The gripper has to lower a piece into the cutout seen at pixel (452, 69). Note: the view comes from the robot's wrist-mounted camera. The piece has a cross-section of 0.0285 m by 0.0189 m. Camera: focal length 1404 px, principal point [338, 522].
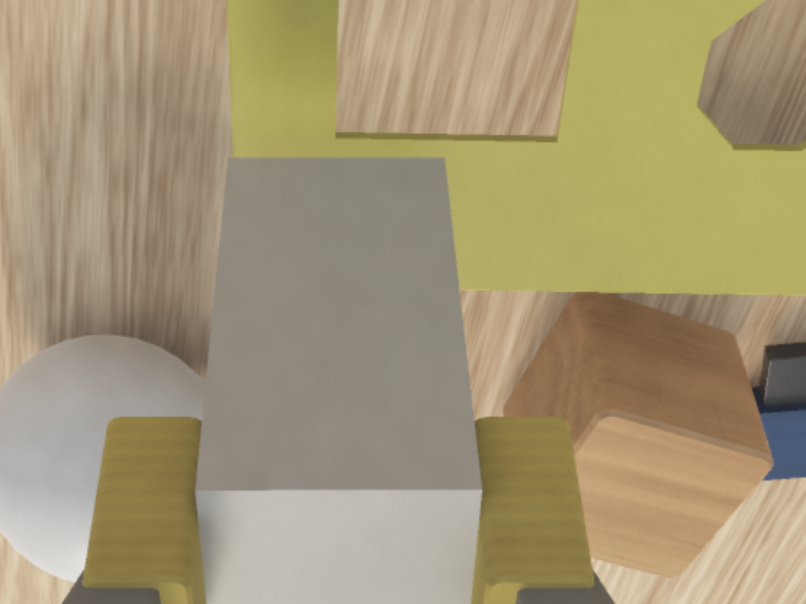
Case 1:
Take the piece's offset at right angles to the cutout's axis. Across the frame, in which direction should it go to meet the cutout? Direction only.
right
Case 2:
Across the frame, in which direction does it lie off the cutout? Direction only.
left
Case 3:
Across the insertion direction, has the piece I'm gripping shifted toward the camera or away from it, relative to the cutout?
It has shifted away from the camera.
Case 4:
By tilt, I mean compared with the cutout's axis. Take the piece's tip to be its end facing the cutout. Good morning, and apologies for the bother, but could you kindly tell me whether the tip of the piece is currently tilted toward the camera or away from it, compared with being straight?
Away
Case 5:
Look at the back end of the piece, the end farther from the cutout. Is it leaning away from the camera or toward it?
Toward it
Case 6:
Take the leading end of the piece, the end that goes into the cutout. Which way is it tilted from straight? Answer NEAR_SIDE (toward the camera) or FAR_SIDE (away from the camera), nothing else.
FAR_SIDE
